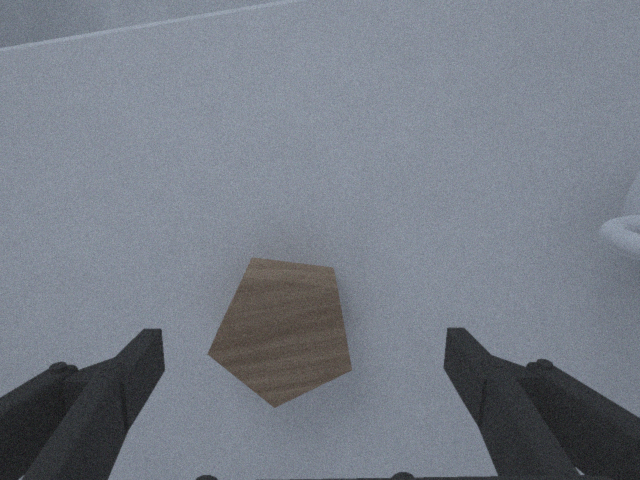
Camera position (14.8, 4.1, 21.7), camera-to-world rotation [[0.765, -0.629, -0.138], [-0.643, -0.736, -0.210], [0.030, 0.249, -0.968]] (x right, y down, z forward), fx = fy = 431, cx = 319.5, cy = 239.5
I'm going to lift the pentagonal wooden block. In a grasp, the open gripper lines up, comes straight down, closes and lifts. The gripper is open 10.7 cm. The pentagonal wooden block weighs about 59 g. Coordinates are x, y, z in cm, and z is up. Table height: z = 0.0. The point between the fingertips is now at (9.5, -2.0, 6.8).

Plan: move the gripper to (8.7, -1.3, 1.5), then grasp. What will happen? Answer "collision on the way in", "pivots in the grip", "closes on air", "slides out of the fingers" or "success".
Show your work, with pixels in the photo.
Open fingertips: (175, 297) and (390, 296)
Their height above the table: 1.5 cm
Way in: clear.
The fingers overlap it by 1.5 cm from their tips.
Width at the pads: 5.7 cm
Once gripped, the pads press on it about 20° from head-on.
Weight: about 59 g
Center of mass: (284, 326), 1.6 cm horizontally from the middle of where it's gripped
The pads can hold that.
Answer: success

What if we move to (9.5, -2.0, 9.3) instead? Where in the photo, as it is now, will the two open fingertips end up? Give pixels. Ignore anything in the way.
(139, 387) and (468, 385)

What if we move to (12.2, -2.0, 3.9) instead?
(229, 279) and (473, 279)
